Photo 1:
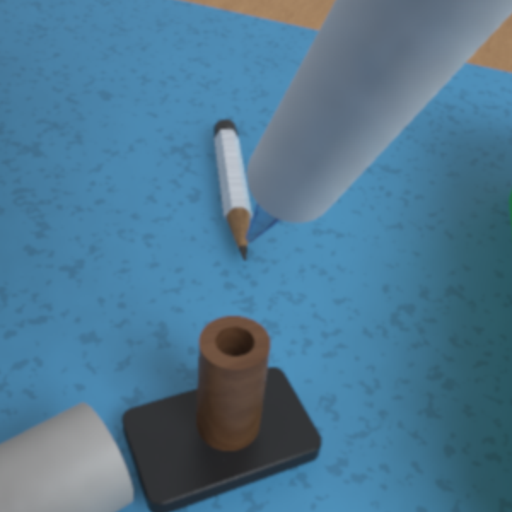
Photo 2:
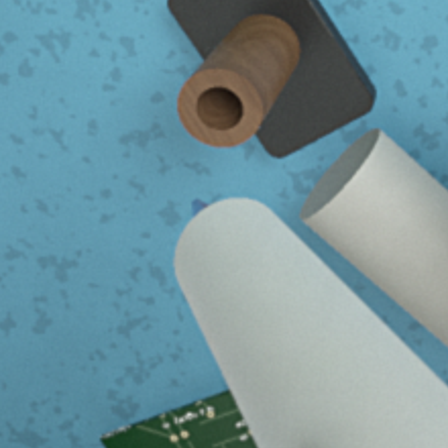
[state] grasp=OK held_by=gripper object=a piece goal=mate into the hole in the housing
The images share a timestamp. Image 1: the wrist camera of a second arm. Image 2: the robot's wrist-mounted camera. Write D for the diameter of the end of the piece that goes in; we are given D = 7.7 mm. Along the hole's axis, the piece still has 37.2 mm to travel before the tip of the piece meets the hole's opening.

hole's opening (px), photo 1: (234, 341)
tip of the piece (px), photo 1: (249, 238)
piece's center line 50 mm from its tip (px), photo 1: (358, 87)
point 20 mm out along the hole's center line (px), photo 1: (240, 276)
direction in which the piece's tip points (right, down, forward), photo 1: [-0.27, 0.31, 0.91]
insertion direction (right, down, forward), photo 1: [-0.09, 0.76, 0.65]
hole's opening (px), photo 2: (219, 108)
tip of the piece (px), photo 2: (196, 203)
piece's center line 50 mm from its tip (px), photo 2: (280, 321)
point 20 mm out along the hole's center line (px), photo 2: (182, 159)
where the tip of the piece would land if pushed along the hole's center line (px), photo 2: (262, 100)
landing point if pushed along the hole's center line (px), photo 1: (237, 370)
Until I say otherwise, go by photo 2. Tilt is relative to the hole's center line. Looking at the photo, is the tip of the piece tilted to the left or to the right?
To the left.
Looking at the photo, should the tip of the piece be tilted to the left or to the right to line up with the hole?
To the right.
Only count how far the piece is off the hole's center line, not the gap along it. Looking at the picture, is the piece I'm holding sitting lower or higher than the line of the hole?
higher
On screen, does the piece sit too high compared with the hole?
Yes
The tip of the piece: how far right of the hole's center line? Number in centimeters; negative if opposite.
0.8
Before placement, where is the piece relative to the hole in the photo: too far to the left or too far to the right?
It's too far to the right.
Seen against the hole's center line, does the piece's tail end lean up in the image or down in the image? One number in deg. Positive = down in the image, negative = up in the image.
-14
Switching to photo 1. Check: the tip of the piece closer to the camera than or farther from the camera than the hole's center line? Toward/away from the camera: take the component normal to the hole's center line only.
closer
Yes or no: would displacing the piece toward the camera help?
No
